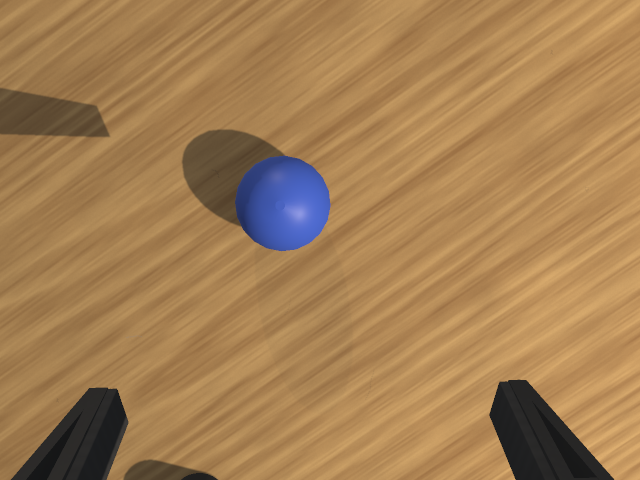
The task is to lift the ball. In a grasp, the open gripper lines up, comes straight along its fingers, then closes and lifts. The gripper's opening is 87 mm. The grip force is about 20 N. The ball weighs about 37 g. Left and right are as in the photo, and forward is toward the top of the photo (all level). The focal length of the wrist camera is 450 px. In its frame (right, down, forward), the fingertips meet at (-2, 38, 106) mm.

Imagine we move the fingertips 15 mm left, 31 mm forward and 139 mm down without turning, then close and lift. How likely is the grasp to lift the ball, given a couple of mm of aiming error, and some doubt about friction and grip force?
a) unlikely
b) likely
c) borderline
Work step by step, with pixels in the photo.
Open fingertips: (199, 226) and (363, 224)
Their height above the table: 20 mm
Way in: clear.
The fingers overlap it by 23 mm from their tips.
Width at the pads: 46 mm
Once gripped, the pads press on it about 20° from head-on.
Weight: about 37 g
Center of mass: (283, 203)
The pads can hold that.
Answer: b
